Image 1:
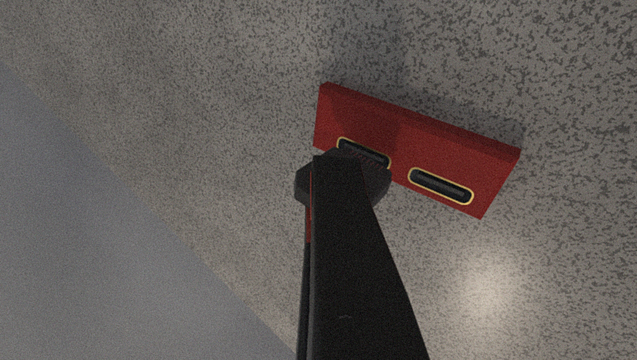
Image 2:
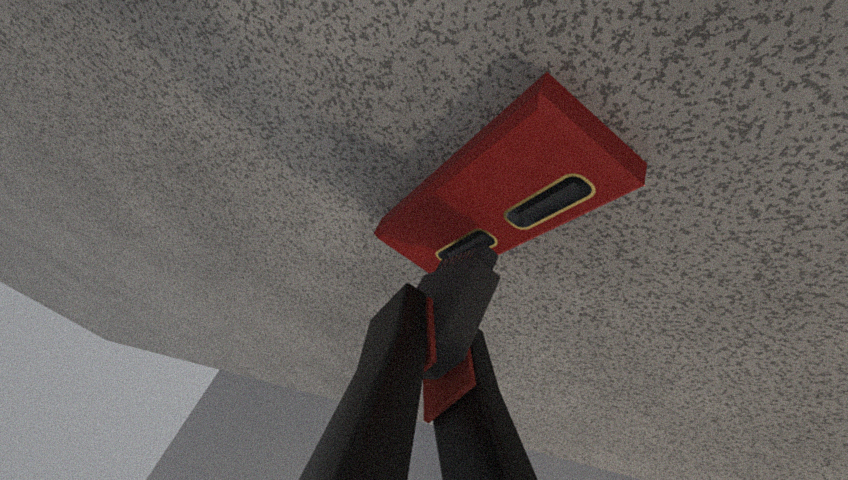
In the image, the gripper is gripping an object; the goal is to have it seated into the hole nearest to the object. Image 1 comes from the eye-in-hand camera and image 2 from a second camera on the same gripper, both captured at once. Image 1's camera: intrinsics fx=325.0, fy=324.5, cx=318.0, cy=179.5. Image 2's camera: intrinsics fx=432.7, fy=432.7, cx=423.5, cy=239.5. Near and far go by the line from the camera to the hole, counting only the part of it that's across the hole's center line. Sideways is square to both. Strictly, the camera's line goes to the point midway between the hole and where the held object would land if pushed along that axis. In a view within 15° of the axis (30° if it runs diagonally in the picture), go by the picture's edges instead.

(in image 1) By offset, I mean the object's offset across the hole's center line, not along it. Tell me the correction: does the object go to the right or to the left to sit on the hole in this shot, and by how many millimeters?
To the left, 4.1 millimeters
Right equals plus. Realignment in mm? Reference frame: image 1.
-4.1 mm
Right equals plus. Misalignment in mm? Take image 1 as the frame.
4.1 mm
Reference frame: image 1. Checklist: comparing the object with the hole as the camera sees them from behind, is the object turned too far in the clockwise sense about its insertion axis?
Yes
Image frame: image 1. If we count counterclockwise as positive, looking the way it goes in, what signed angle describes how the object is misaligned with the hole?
-3°
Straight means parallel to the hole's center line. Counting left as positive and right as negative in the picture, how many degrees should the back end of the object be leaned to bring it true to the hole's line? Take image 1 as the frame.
-5°
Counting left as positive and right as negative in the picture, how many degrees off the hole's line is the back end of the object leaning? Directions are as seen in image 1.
5°
